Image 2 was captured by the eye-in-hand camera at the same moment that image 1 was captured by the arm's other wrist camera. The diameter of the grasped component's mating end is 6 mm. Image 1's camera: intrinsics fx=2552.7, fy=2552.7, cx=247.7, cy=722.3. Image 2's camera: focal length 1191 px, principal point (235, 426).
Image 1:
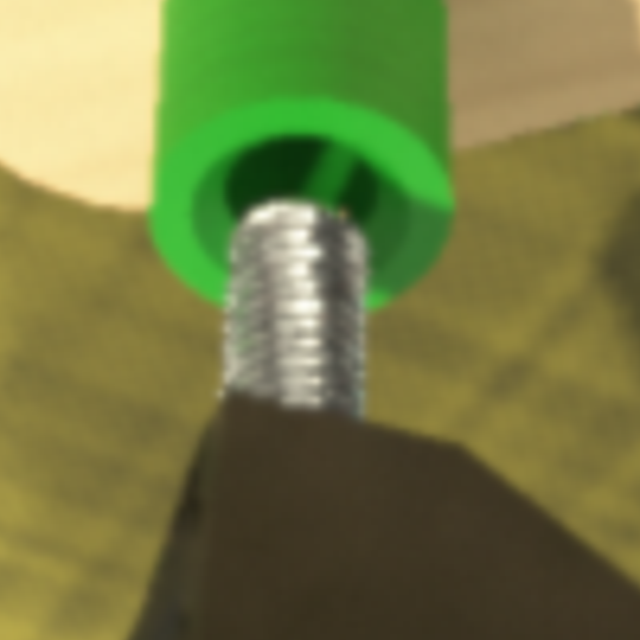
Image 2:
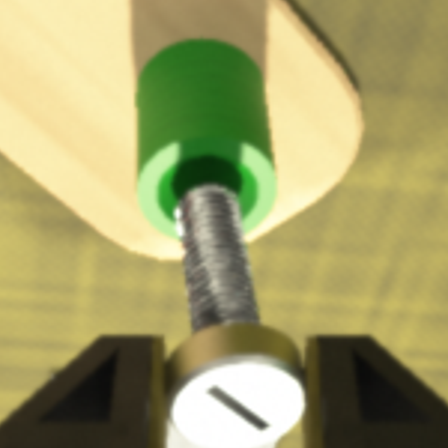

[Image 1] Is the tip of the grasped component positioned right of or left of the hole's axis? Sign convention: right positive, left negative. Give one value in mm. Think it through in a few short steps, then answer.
Leading end at (298, 246), hole at (300, 215)
Gap along the axis ≈ 2.0 mm
Pushed straight in, it lands at (299, 214)
Its miss has a component of 1.5 px left
Scale that way ≈ 23.28 px/mm
Offset = 1.5 / 23.28 = 0.1 mm
Final answer: -0.1

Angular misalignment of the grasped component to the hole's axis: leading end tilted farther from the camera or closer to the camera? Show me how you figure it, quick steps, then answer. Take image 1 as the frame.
Leading end at (298, 246)
10 mm back along its center line: (292, 432)
If it were straight, that would be at (296, 424)
The difference has a component of 9.0 px farther from the camera
At about 16.51 px/mm, that's 9.0 / 16.51 = 0.5 mm
Its tail end leans asin(0.5 / 10) = 3° that way, so its leading end points closer to the camera
Final answer: Closer

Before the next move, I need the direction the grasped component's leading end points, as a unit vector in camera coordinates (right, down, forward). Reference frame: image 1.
[0.04, -0.85, 0.53]

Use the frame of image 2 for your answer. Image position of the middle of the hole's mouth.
(207, 193)

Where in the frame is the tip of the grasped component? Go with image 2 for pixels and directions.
(208, 208)

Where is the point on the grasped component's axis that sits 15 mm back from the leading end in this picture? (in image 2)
(226, 328)

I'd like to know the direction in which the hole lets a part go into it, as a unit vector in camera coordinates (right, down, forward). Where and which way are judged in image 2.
[-0.06, -0.79, 0.61]

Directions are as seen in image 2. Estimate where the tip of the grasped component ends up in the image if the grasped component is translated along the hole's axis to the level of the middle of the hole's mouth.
(207, 194)

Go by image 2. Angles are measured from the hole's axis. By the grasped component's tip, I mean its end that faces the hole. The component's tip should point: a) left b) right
b
